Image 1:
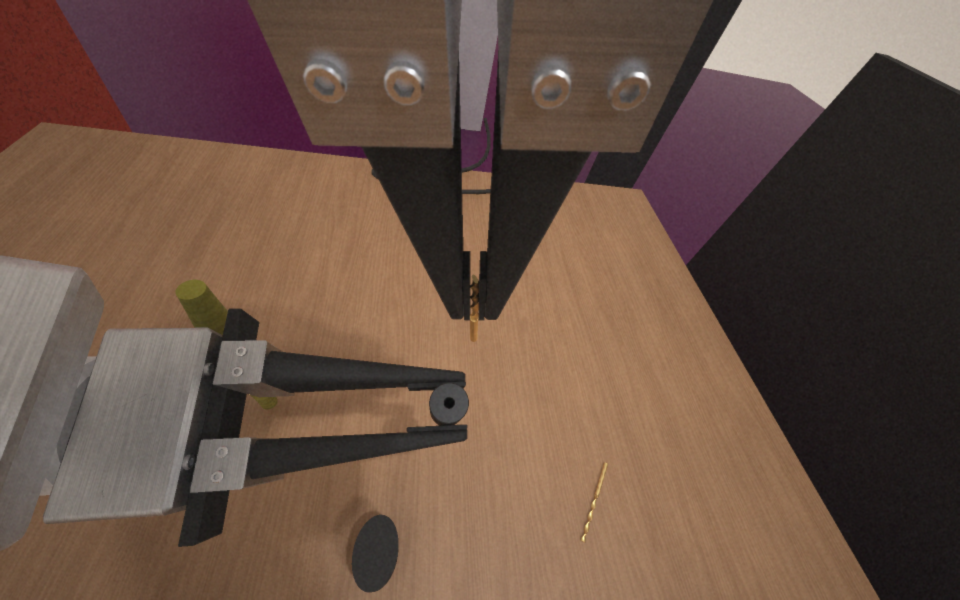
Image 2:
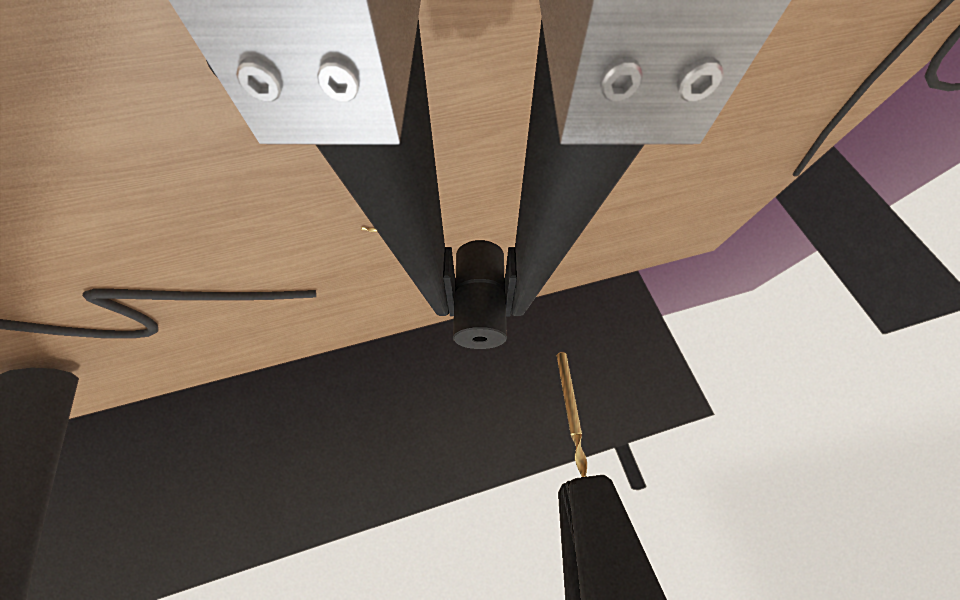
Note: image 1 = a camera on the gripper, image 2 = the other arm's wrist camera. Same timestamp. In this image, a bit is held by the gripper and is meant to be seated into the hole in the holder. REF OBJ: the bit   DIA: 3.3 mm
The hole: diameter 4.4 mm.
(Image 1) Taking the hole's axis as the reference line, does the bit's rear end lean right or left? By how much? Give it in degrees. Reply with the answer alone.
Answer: left, 5.4°
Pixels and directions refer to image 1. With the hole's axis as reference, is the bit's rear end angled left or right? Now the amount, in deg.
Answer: left, 5.4°
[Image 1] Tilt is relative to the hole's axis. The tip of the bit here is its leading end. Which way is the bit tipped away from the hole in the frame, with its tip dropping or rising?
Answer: dropping
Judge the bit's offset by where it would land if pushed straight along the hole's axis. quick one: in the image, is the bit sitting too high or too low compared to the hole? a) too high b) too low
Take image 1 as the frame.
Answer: a
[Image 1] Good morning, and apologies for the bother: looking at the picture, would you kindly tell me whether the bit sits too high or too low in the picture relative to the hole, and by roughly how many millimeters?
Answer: Too high, by 27.6 mm
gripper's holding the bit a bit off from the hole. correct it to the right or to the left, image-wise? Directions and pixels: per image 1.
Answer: to the left
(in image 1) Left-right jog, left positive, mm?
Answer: 10.0 mm
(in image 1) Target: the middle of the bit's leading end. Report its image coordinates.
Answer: (473, 338)
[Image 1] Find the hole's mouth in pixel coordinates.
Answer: (449, 402)
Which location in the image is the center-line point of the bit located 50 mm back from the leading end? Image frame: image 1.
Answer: (474, 290)
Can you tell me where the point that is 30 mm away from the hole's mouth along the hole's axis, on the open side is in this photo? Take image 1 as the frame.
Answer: (452, 393)
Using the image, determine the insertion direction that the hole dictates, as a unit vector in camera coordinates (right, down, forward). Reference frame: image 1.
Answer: [-0.12, 0.37, 0.92]
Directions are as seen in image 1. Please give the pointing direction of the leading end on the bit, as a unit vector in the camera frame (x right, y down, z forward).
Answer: [-0.02, 0.41, 0.91]
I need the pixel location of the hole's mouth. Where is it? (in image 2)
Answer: (480, 339)
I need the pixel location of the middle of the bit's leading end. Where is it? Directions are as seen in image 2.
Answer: (561, 354)
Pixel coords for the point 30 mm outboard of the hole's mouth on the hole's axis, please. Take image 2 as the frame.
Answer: (480, 444)
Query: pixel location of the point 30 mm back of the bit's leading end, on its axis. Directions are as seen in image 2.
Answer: (579, 449)
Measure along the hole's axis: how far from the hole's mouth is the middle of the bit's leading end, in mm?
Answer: 0.4 mm
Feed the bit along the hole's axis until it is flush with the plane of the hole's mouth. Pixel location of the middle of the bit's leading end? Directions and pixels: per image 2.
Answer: (561, 352)
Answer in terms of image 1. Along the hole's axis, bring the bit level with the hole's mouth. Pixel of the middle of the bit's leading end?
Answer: (473, 338)
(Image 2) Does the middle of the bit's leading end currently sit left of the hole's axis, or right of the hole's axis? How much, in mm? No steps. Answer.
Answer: right, 25.4 mm
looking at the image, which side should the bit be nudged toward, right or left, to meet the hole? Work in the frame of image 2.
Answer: left
